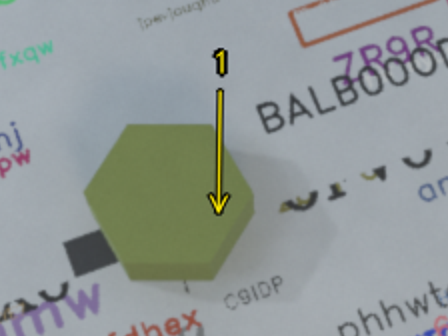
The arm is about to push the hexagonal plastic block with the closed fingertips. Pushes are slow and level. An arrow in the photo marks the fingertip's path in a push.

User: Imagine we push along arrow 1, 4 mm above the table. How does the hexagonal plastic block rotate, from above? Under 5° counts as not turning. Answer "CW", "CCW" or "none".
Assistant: CW

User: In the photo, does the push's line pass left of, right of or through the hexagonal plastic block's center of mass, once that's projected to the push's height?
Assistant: Right of it

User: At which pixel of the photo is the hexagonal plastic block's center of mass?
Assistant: (170, 203)

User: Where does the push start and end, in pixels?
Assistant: From (220, 90) to (218, 211)
